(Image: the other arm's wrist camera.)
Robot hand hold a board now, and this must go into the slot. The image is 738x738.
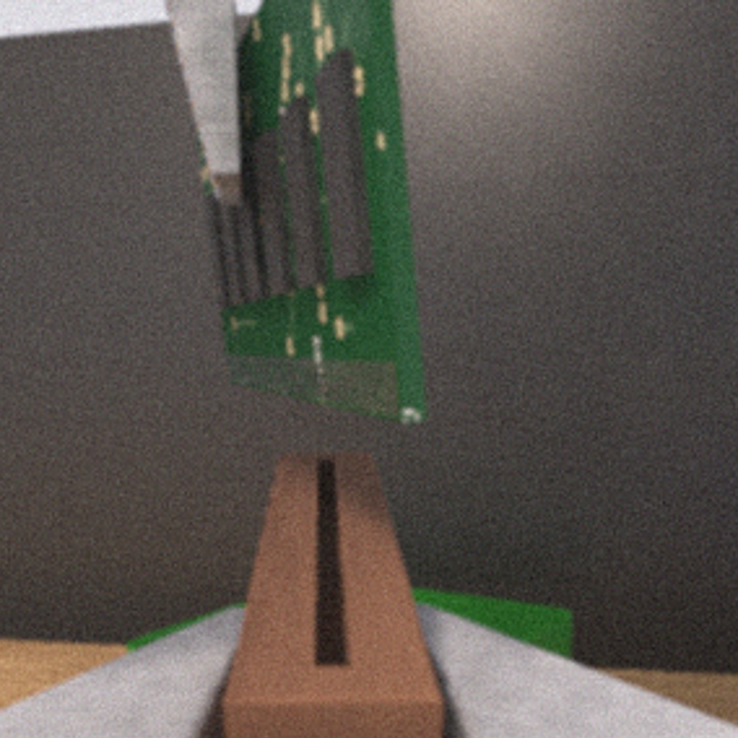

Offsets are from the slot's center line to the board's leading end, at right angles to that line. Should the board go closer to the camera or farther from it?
Closer
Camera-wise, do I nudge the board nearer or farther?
nearer
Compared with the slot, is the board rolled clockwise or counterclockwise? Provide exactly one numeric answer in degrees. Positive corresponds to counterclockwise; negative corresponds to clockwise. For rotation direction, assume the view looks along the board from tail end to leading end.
12.4
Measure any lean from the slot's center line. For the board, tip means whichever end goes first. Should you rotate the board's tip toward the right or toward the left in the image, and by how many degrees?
Toward the left, 5.3°
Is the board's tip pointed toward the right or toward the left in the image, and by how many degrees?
Toward the right, 5.3°
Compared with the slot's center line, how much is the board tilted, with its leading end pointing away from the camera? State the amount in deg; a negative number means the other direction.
-2.2
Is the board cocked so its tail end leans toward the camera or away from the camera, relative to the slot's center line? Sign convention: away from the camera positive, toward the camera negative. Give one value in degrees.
2.2
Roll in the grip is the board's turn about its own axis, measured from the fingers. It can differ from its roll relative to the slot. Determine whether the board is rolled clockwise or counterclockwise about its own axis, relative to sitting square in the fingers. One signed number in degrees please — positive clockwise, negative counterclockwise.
-8.1
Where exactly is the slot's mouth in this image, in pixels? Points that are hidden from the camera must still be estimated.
(327, 525)
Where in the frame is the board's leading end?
(293, 395)
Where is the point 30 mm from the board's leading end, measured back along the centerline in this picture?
(256, 79)
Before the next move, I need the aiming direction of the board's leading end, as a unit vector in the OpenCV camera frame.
[0.11, 0.95, 0.29]
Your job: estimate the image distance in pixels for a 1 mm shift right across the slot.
9.5
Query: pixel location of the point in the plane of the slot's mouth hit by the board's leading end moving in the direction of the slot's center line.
(296, 518)
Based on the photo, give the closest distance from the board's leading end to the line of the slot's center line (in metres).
0.0048 m
